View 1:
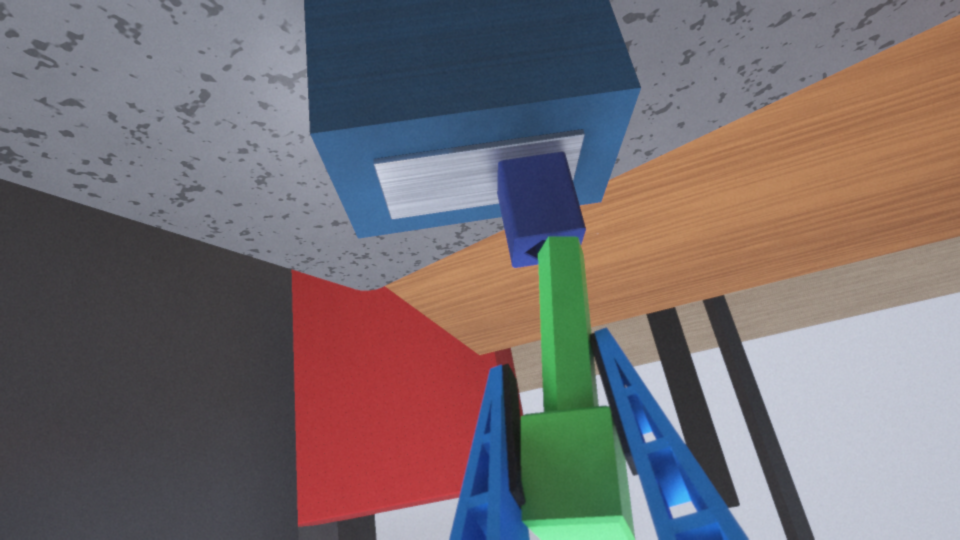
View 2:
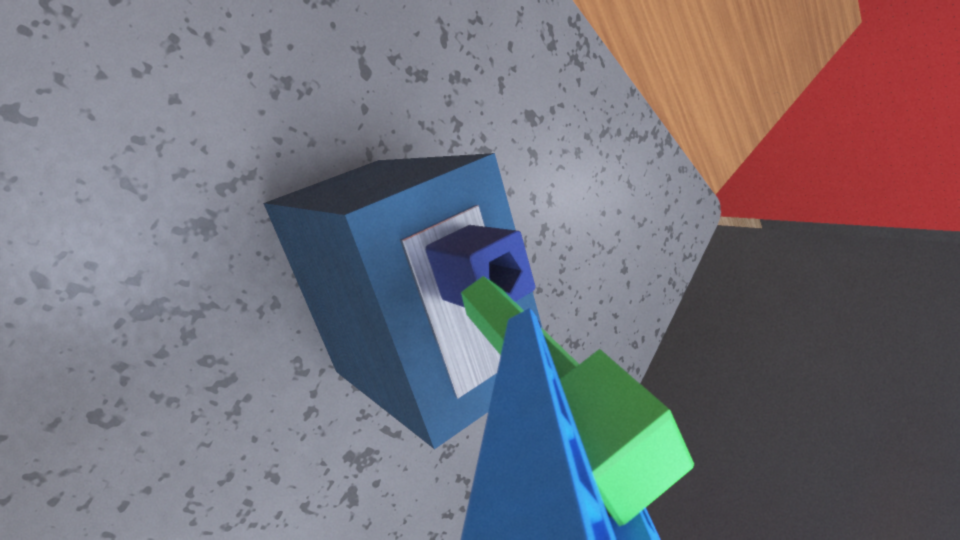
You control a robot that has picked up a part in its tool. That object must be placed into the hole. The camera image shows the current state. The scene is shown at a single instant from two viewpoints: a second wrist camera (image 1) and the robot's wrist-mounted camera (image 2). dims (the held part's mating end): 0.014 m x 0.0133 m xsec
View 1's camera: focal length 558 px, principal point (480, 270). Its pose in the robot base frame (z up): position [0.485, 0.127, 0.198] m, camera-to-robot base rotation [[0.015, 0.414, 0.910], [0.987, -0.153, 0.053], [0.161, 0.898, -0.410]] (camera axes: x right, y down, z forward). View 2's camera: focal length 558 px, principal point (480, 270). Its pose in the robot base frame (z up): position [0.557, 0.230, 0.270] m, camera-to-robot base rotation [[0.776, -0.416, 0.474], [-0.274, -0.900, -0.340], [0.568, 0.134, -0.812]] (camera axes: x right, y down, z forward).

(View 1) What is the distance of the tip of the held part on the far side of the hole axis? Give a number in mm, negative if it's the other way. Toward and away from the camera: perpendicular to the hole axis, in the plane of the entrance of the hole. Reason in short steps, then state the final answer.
View 1: tip at (561, 249), hole at (547, 249)
View 2: tip at (480, 296), hole at (504, 273)
Let g be the gap along the axis, d the offset away from view 1's camera, and s the offset to the right in view 1
s ≈ 4.3 mm
In view 1 it looks 1.0 mm out along the axis: 0.91 g + 0.42 d - 0.01 s = 1.0
In view 2 it looks 9.0 mm across the axis (down is positive): -0.73 d - 0.68 s = 9.0
Solving: g = 8.7 mm, d = -16.3 mm
Final answer: -16.3

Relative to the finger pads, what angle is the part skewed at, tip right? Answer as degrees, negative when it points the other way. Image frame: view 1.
+12

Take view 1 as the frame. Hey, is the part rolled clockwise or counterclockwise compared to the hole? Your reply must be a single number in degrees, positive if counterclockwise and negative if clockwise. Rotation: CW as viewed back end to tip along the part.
+18

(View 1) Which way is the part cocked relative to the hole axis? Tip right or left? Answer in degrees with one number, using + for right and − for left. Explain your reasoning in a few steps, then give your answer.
Tip at (561, 249)
50 mm back along its center line: (572, 403)
If it were straight, that would be at (603, 415)
The difference has a component of 26.9 px left
At about 3.93 px/mm, that's 26.9 / 3.93 = 6.8 mm
Its back end leans asin(6.8 / 50) = 8° that way, so its tip points right
Final answer: +8

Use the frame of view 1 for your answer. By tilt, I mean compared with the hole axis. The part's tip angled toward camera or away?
away

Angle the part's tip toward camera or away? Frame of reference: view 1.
toward
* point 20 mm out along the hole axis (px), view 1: (560, 304)
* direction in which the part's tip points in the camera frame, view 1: [0.04, -0.79, 0.62]
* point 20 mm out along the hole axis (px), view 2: (543, 282)
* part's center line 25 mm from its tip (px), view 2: (517, 335)
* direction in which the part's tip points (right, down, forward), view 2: [-0.41, -0.40, 0.82]
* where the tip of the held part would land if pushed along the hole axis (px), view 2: (465, 292)
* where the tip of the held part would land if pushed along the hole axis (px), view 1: (555, 225)
